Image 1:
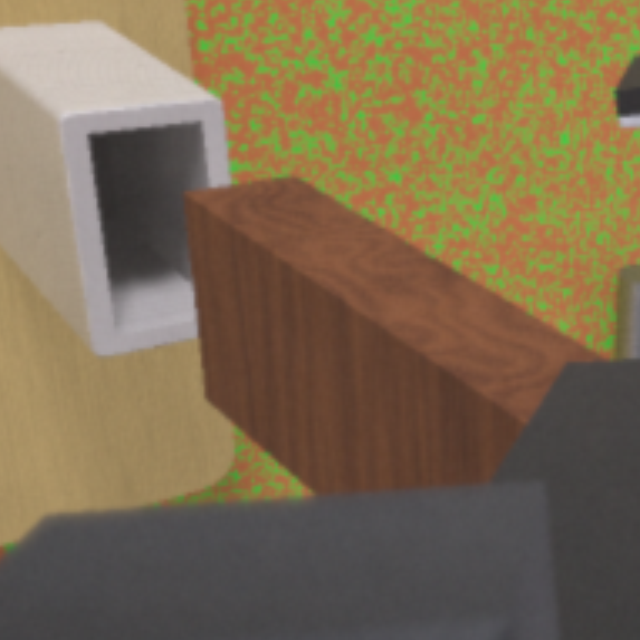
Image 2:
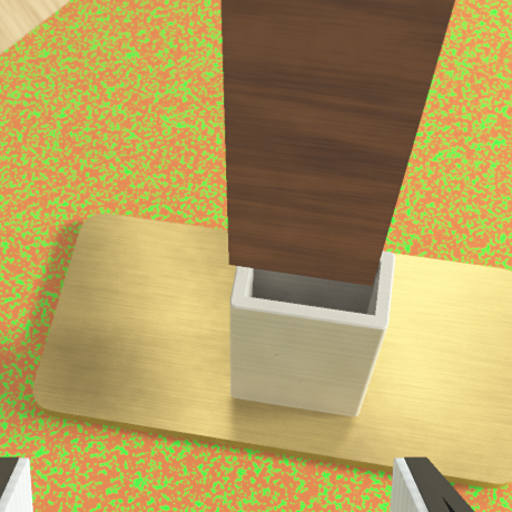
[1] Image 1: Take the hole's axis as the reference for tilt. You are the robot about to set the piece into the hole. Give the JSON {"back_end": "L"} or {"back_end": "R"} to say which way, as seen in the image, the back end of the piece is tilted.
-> {"back_end": "R"}
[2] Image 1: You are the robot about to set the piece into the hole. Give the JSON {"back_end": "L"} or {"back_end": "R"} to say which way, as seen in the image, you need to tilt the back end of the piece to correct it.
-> {"back_end": "L"}
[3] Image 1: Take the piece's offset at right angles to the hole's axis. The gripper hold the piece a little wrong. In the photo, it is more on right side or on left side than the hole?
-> Right side
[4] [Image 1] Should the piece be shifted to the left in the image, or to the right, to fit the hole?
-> It should be shifted to the left.
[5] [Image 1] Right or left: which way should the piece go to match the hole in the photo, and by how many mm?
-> Left, 4 mm
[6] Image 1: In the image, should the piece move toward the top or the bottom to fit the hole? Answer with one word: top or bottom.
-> top
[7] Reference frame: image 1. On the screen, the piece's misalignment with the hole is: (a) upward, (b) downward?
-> (b) downward
